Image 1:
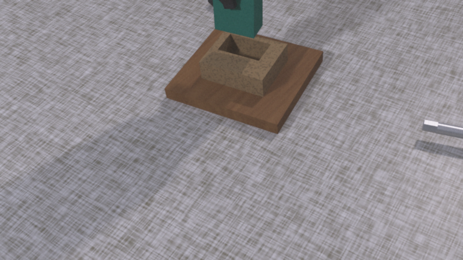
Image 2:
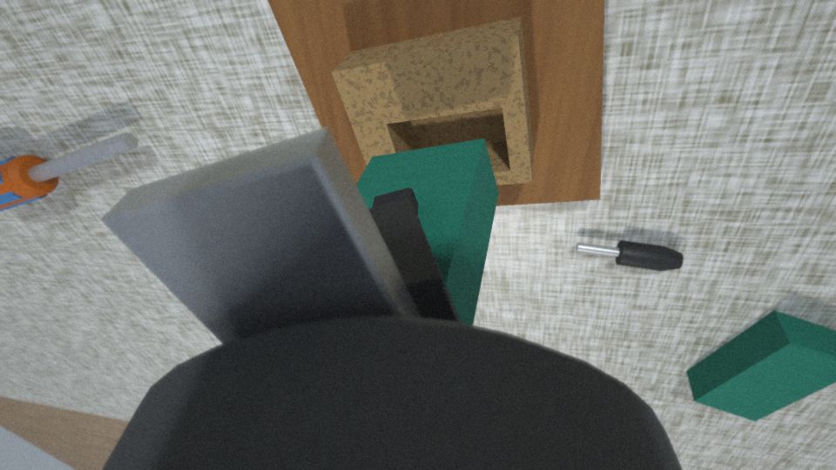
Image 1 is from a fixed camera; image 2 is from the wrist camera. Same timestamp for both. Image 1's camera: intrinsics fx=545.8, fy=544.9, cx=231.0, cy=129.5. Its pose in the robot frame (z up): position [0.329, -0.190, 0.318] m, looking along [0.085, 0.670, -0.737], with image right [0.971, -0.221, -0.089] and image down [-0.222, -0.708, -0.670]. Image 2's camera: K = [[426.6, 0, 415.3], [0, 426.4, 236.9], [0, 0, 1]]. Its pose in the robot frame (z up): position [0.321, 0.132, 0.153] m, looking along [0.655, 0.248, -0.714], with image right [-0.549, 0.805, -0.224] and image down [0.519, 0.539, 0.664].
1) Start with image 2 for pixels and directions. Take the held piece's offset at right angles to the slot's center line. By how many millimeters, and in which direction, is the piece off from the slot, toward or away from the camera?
4 mm toward the camera

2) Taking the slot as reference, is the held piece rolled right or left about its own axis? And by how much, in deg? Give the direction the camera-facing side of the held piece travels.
Left, 4 degrees

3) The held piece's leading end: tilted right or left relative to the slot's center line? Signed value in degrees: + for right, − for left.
1

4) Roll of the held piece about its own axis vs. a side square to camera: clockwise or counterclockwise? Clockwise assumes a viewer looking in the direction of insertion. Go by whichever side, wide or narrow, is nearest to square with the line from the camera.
Counterclockwise

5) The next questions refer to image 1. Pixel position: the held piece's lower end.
(238, 27)

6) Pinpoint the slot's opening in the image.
(244, 46)

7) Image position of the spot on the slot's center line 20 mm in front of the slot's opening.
(242, 27)

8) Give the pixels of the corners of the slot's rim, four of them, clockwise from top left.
(230, 33), (270, 44), (258, 60), (217, 49)

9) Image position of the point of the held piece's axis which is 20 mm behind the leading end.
(238, 6)

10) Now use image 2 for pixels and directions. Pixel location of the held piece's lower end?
(435, 173)

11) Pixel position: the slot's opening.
(448, 147)

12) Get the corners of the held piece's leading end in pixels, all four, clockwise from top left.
(374, 157), (483, 139), (496, 190), (395, 201)

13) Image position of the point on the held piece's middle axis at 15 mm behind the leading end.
(422, 207)

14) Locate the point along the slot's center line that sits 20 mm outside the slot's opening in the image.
(437, 181)

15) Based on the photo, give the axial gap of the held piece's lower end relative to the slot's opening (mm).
23 mm

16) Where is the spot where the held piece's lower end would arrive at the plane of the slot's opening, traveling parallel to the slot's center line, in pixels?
(448, 135)

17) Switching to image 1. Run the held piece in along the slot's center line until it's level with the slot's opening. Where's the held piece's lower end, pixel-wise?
(240, 49)
